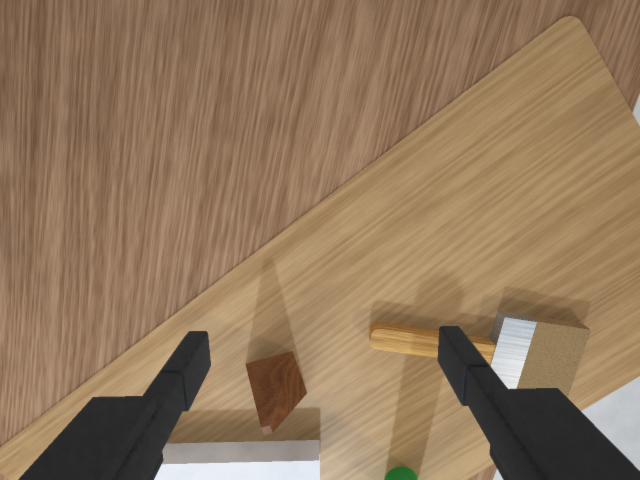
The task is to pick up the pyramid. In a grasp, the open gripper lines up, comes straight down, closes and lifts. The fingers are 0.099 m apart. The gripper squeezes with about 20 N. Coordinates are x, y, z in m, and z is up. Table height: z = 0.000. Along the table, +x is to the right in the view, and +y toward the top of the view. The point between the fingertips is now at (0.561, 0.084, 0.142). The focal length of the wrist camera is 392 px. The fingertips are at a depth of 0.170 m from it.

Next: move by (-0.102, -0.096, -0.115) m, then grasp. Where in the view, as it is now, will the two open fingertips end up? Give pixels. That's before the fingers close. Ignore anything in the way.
(126, 387) and (253, 384)

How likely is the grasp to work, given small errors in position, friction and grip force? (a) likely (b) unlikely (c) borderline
b
